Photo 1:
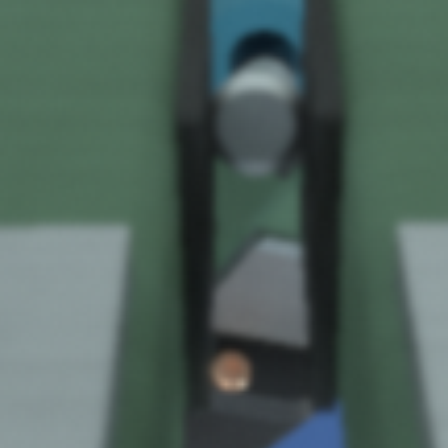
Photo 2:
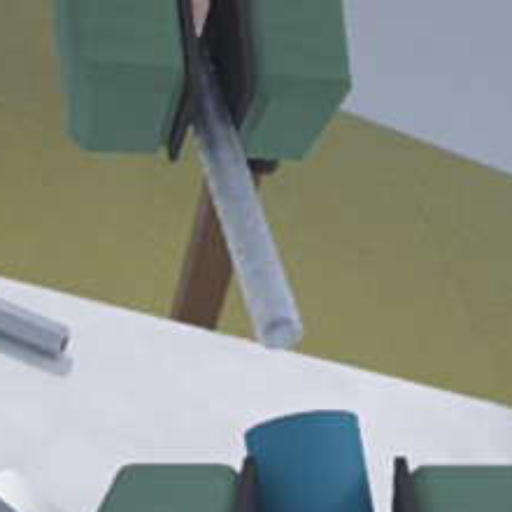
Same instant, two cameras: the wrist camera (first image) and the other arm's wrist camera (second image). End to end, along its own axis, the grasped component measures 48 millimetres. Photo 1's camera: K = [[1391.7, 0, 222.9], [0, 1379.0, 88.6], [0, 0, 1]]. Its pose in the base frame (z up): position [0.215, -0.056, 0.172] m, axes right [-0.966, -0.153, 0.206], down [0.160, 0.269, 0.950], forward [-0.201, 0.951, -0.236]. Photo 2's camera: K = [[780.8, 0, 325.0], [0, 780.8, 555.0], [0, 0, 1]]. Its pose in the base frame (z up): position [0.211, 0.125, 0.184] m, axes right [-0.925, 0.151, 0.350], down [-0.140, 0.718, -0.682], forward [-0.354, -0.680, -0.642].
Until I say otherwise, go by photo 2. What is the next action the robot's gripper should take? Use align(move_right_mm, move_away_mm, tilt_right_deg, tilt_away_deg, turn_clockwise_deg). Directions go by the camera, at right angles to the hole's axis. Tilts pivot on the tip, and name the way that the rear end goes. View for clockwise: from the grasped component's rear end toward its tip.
align(0.4, -1.3, 7, -18, 0)
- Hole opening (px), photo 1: [264, 63]
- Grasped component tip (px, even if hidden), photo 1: [265, 89]
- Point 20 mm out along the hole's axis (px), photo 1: [265, 154]
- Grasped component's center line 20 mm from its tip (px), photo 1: [262, 100]
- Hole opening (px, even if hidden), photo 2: [300, 427]
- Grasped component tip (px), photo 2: [282, 339]
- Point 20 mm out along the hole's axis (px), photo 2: [269, 241]
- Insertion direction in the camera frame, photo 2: [0.17, 0.98, -0.08]
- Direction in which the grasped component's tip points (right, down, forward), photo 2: [0.28, 0.88, -0.38]
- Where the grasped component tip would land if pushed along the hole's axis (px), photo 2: [297, 430]
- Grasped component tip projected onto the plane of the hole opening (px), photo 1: [264, 49]
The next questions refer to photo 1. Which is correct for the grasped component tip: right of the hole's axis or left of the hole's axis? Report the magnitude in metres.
0.0001 m right
